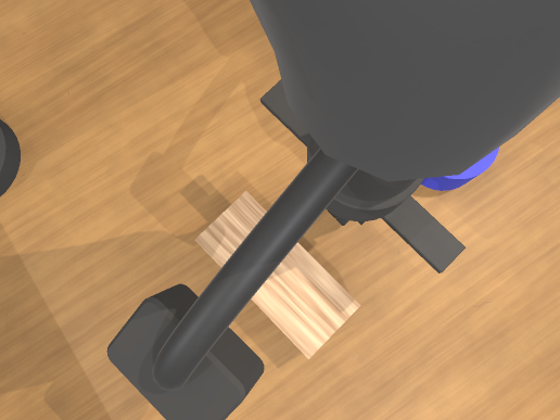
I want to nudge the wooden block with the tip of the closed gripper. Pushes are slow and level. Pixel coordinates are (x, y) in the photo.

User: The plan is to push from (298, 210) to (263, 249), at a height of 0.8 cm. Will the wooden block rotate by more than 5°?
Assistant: Yes.
